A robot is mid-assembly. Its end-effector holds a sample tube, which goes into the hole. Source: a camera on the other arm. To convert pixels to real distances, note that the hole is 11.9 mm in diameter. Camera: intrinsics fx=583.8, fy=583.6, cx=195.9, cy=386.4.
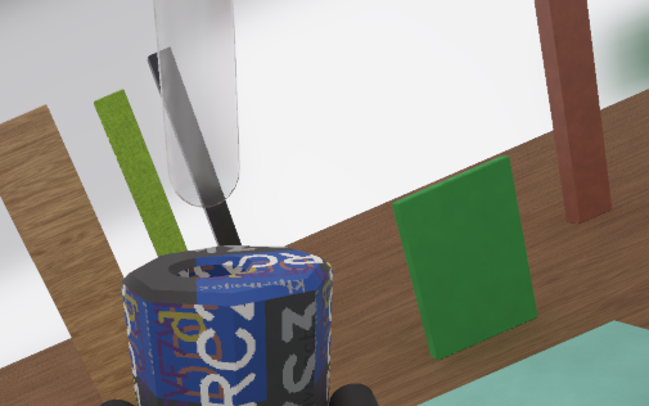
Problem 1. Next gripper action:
It's lined up and straight, so guide it straight in.
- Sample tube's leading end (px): [206, 206]
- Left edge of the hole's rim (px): [175, 268]
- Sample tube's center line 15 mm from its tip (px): [199, 103]
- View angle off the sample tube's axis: 82 degrees
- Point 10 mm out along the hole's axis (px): [206, 204]
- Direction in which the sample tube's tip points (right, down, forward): [0.07, 0.90, 0.43]
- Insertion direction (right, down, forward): [0.07, 0.90, 0.43]
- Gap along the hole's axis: 10 mm
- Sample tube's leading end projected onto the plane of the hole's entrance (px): [210, 266]
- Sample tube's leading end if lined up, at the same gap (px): [206, 206]
